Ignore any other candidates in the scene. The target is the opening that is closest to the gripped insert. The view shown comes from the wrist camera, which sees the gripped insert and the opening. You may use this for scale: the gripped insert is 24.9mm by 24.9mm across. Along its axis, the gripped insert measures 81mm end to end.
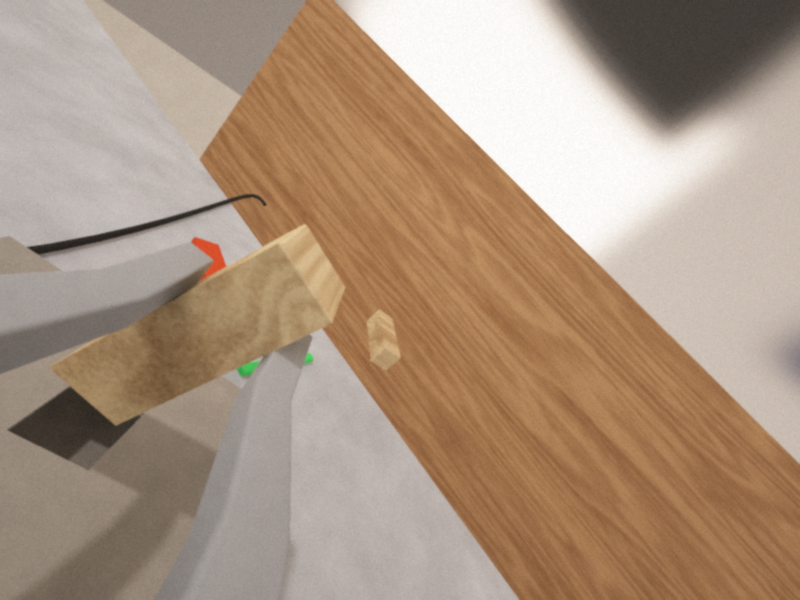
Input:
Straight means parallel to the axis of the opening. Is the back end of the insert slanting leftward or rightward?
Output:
It slants rightward.

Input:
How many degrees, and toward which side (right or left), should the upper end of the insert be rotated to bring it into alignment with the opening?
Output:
18° to the left

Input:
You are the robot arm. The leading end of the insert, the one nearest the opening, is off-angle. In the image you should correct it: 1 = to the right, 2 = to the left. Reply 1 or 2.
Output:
1

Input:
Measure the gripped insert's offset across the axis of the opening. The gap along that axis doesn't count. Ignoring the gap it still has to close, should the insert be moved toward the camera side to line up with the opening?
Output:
Yes

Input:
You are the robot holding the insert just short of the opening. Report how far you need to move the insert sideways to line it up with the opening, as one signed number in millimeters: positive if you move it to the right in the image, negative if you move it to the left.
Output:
+2 mm

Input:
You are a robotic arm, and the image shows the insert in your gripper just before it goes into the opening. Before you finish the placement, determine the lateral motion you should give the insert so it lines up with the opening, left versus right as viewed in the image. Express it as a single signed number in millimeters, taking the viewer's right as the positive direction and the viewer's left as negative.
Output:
+2 mm

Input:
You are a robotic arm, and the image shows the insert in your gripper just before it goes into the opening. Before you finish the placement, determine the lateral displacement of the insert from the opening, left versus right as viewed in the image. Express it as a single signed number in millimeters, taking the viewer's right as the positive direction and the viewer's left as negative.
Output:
-2 mm
